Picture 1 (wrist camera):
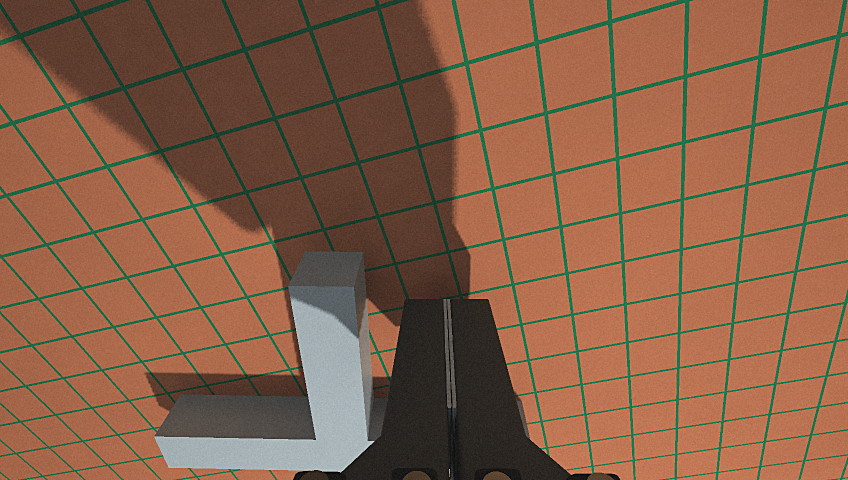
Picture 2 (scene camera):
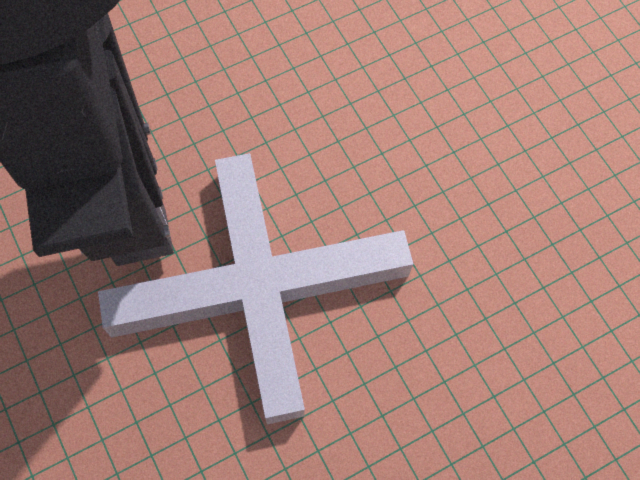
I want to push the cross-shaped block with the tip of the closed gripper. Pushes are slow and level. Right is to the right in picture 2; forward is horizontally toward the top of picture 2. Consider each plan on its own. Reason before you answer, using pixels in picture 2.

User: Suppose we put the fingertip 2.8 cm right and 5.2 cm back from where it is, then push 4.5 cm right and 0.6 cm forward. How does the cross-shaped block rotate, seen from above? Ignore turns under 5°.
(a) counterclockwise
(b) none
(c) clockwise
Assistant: Center of mass: [258, 283]
Path: [203, 362] to [318, 348]
Looking along the push, its line passes 3.0 cm right of the center of mass.
Pushing on the right turns it counterclockwise.
Answer: a

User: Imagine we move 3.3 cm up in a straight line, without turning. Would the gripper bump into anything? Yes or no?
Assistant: Path of the gripper's tip: [141, 236] to [125, 204]
Height above the table: 1.0 cm to 4.3 cm
Nothing is in the way.
Answer: No

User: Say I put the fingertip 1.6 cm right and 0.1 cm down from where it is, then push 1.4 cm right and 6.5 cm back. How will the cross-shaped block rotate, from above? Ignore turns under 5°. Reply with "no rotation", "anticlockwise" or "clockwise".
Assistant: Center of mass: [258, 283]
Path: [181, 237] to [208, 393]
Looking along the push, its line passes 2.7 cm right of the center of mass.
Pushing on the right turns it counterclockwise.
Answer: anticlockwise

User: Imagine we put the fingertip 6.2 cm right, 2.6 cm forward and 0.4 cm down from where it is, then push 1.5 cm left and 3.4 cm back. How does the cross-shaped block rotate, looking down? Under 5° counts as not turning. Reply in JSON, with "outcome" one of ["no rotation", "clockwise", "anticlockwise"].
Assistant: Center of mass: [258, 283]
Path: [291, 186] to [253, 260]
Looking along the push, its line passes 0.7 cm right of the center of mass.
Pushing on the right turns it counterclockwise.
Answer: {"outcome": "anticlockwise"}

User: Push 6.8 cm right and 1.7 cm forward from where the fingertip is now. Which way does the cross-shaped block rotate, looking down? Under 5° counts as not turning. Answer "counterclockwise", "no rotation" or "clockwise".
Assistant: Center of mass: [258, 283]
Path: [141, 236] to [306, 201]
Looking along the push, its line passes 3.0 cm left of the center of mass.
Pushing on the left turns it clockwise.
Answer: clockwise
